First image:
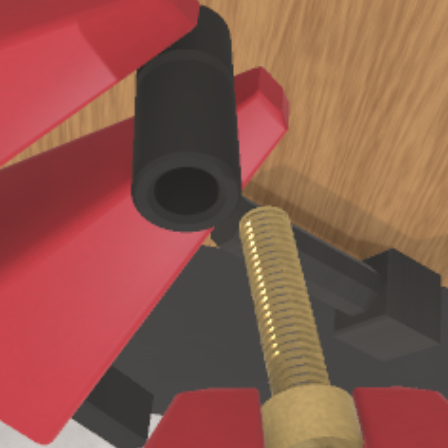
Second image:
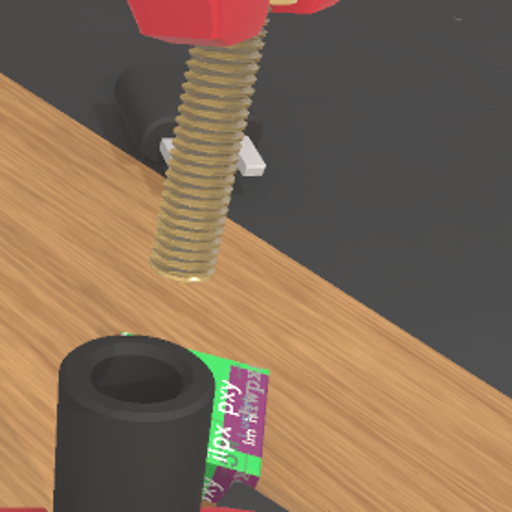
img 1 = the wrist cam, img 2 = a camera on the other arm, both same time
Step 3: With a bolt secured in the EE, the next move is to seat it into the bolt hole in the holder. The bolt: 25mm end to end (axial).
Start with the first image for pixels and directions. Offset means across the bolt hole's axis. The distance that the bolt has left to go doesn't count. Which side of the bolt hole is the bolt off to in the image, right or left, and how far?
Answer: Right, 7.2 mm
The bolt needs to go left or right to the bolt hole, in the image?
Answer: Left
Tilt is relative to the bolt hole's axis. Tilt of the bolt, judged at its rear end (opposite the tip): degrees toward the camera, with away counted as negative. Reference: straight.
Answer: -3°
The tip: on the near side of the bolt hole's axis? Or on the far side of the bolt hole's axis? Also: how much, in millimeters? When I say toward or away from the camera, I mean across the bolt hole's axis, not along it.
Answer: near side, 0.7 mm
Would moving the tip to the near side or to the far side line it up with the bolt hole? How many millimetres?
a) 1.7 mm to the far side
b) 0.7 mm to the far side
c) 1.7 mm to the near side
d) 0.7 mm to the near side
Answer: b
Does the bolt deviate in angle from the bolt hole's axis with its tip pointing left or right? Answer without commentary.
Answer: left
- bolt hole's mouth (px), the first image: (186, 196)
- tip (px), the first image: (263, 222)
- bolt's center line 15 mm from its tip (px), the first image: (293, 356)
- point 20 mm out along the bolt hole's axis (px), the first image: (189, 361)
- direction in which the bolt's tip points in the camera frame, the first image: [-0.09, -0.69, 0.72]
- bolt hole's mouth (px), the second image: (136, 371)
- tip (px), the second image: (180, 270)
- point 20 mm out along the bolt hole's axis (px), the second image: (159, 97)
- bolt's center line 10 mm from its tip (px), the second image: (207, 141)
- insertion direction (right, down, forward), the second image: [-0.01, 0.90, 0.43]
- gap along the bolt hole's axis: 4.9 mm
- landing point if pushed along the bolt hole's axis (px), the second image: (175, 326)
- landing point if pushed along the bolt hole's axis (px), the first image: (260, 187)
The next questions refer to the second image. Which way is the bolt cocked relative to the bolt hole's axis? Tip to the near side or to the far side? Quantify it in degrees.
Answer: near side, 4°
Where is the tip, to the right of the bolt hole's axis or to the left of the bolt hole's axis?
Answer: right
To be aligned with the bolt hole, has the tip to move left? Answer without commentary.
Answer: yes
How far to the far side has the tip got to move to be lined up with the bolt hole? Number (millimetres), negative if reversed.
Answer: -6.9
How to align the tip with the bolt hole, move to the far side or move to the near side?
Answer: near side
